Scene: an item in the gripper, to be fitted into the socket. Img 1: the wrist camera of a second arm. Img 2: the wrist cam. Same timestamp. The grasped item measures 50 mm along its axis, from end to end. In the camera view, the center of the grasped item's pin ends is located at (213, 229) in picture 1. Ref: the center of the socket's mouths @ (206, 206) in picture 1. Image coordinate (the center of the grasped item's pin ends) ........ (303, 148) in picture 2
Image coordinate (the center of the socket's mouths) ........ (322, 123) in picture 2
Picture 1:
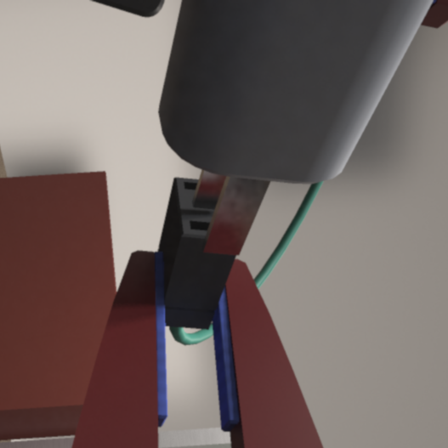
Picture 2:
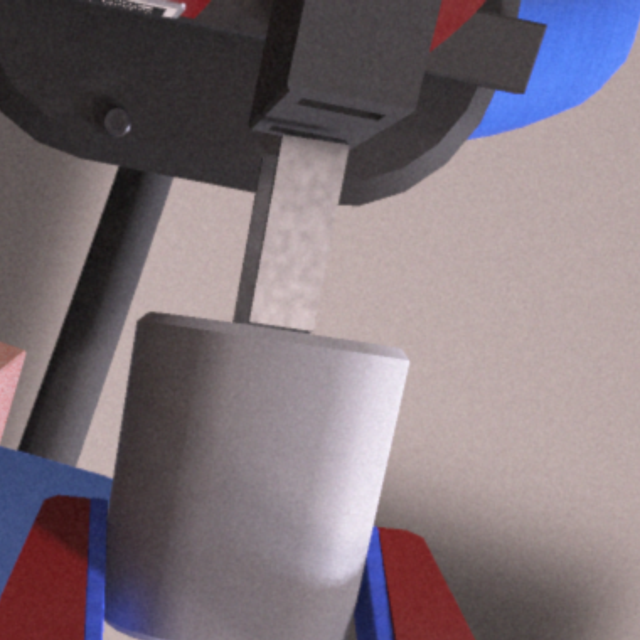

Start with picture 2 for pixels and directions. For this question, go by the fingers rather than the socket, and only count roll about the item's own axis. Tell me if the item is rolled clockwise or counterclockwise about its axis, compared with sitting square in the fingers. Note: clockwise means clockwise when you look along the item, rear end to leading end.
Counterclockwise
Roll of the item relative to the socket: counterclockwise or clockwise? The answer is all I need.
Counterclockwise
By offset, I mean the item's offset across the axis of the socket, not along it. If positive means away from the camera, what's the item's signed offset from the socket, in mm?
+8.0 mm
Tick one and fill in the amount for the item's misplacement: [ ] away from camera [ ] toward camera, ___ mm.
Away from camera, 8.0 mm
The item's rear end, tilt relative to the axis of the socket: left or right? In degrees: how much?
2 degrees right
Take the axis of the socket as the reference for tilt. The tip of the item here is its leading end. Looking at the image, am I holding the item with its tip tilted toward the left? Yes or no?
Yes
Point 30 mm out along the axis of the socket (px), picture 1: (253, 40)
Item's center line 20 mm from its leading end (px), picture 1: (251, 125)
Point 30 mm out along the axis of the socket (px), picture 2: (250, 445)
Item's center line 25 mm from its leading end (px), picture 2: (256, 400)
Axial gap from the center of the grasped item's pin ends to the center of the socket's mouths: 0.9 mm
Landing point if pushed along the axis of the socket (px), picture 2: (305, 138)
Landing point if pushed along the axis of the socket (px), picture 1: (212, 233)
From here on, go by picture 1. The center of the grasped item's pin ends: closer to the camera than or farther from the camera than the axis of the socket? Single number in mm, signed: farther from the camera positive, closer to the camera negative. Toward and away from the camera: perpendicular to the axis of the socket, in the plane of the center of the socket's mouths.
-7.7
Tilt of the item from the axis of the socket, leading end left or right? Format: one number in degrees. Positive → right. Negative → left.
-2
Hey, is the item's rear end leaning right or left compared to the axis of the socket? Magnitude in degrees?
2 degrees right
